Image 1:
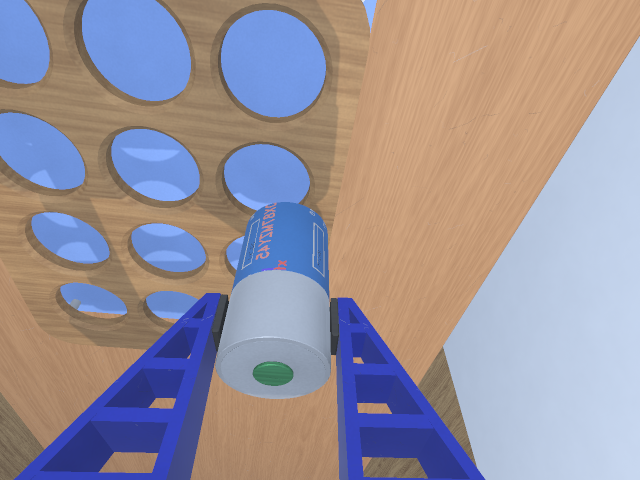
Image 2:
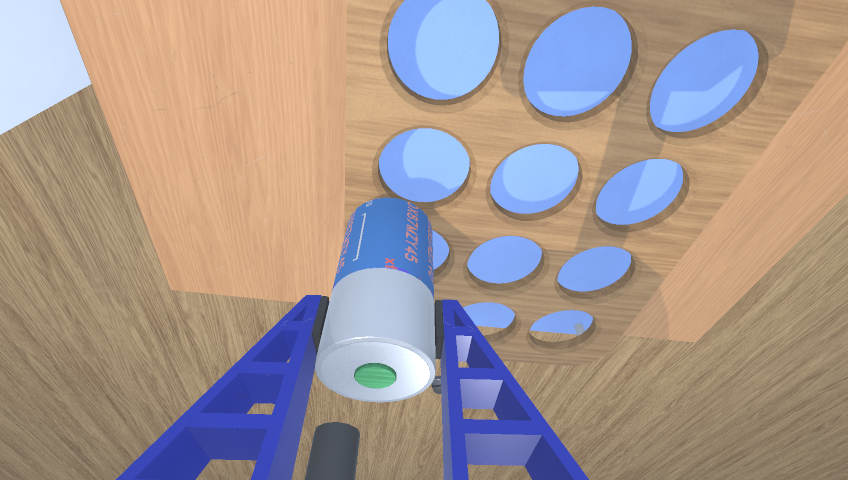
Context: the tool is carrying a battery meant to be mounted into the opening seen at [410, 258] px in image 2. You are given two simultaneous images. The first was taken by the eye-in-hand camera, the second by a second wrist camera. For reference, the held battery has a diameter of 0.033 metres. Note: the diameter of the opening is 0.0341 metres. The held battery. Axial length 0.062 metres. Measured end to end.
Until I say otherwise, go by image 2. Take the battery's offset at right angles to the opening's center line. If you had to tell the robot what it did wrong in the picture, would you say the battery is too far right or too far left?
I'd say it's too far left.

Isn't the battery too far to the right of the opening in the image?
No

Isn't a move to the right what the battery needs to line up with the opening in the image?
Yes

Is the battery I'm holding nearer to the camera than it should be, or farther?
It's nearer than it should be.

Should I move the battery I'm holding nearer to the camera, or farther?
I should move it farther.
